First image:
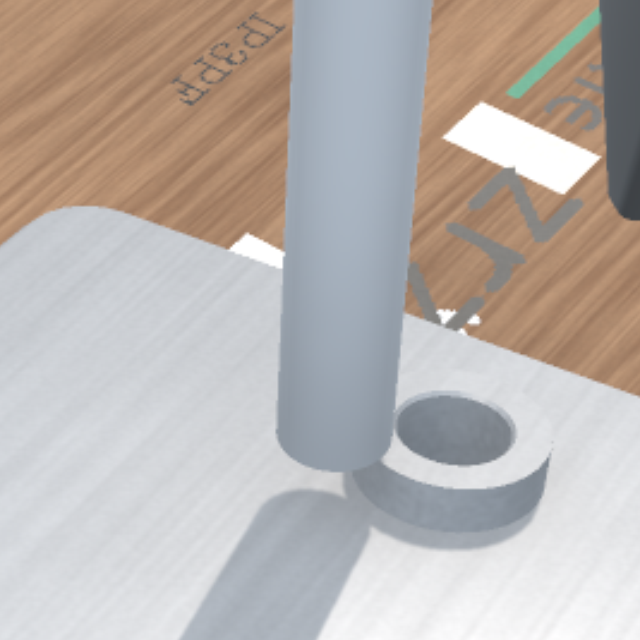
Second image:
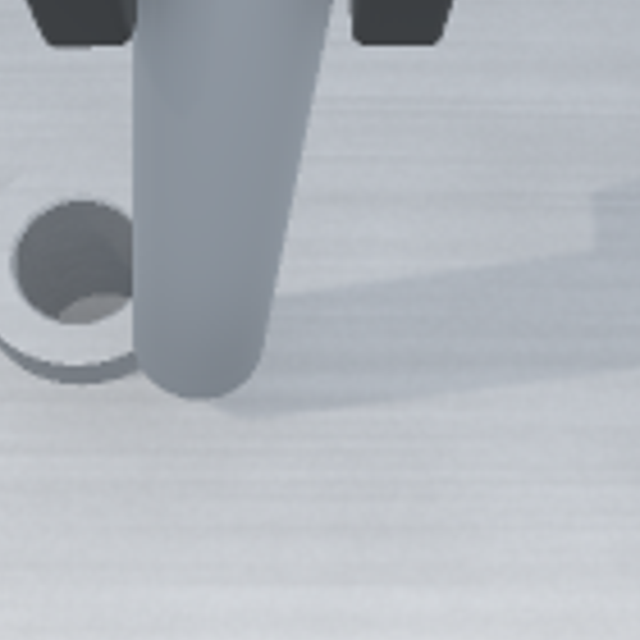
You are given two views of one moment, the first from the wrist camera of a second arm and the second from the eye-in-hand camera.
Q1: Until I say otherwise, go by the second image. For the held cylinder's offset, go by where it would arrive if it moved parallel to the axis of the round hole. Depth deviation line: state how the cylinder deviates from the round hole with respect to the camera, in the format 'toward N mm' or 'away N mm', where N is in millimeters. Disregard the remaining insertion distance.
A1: toward 10.0 mm
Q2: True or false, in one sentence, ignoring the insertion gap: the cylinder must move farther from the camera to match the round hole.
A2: True, it must move farther from the camera.
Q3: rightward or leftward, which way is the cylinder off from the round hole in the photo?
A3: rightward
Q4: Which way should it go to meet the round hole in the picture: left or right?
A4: Left
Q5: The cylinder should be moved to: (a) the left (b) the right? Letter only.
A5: a
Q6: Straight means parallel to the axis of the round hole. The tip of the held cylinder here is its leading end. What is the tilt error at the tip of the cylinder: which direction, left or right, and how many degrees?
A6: Left, 4°
